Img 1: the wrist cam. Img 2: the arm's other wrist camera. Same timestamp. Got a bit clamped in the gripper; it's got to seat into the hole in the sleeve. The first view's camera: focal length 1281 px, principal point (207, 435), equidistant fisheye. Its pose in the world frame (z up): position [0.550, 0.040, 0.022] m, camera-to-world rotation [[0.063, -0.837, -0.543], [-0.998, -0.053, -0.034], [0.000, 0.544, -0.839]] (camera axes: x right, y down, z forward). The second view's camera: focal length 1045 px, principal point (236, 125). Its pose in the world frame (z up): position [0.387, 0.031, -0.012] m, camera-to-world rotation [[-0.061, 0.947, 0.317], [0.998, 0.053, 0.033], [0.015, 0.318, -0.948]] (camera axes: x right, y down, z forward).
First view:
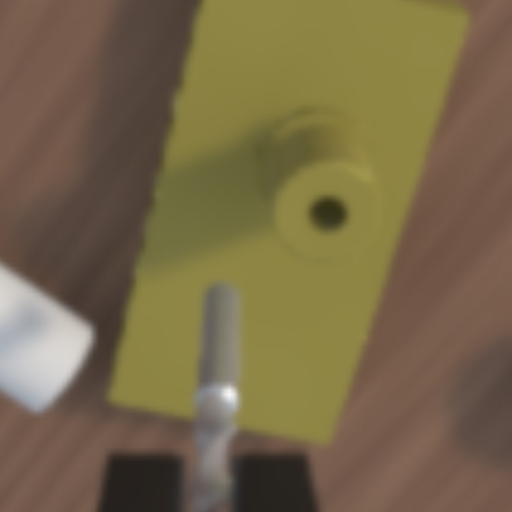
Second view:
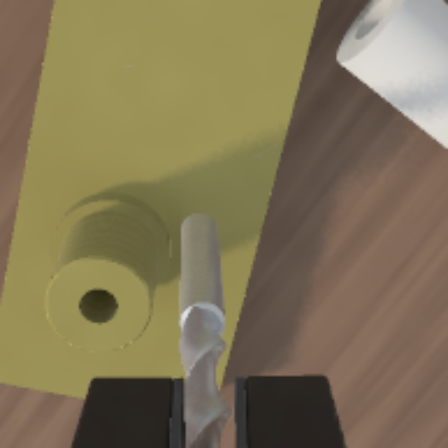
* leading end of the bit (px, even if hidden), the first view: (221, 296)
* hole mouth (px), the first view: (327, 214)
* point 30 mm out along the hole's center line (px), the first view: (345, 297)
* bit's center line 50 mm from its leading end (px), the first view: (212, 477)
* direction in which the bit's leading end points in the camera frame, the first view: [0.03, -0.57, 0.82]
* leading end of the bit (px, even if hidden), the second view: (199, 228)
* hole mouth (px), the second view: (98, 306)
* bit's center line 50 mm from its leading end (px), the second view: (205, 396)
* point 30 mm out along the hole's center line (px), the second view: (74, 411)
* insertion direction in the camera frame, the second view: [-0.01, -0.32, 0.95]
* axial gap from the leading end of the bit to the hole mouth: 1.3 mm
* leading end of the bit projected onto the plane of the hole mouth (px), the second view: (199, 225)
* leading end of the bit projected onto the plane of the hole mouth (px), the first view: (221, 293)
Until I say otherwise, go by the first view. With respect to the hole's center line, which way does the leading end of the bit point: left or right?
right
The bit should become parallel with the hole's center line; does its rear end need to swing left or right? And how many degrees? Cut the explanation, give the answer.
right, 2 degrees
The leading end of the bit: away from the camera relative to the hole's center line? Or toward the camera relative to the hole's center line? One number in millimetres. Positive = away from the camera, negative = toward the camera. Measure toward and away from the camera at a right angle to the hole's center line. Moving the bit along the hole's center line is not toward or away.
12.2
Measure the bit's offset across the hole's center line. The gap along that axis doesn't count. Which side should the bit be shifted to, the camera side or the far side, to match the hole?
The camera side, 12.2 mm.
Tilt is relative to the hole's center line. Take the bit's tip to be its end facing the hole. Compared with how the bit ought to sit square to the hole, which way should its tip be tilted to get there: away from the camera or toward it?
Away from the camera
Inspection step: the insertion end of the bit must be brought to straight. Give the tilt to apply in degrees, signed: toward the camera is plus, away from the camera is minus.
-2°
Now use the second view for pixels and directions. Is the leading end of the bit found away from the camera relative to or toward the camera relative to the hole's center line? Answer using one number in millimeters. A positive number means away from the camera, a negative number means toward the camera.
-16.9
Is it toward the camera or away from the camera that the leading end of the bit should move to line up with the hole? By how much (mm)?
away, 16.9 mm
